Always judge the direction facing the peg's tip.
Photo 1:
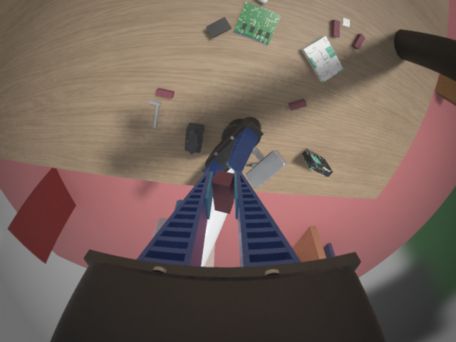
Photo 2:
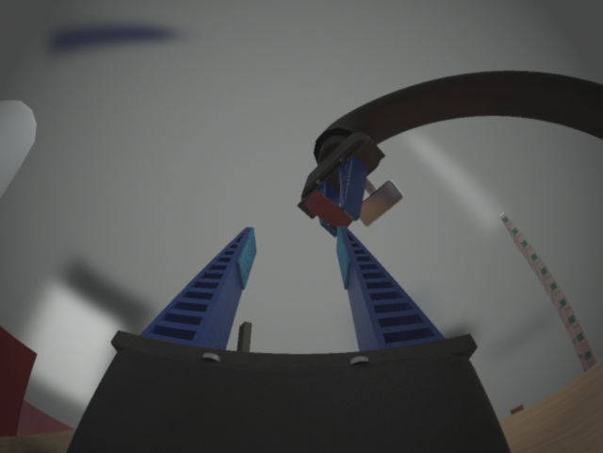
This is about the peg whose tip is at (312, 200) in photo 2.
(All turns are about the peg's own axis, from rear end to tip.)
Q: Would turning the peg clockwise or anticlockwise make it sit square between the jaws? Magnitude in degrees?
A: clockwise, 17 degrees
